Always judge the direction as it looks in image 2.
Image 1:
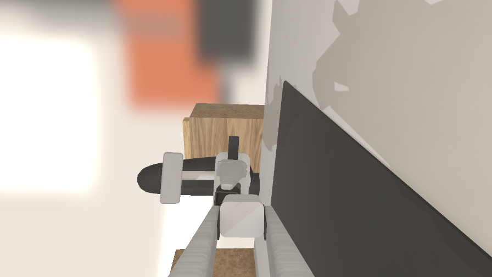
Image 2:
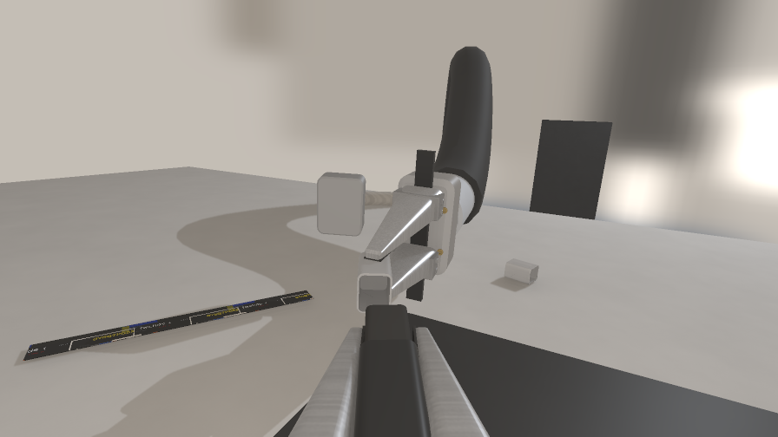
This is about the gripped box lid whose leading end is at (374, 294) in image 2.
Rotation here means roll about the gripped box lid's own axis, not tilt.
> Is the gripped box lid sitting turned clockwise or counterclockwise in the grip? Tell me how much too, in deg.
0 degrees
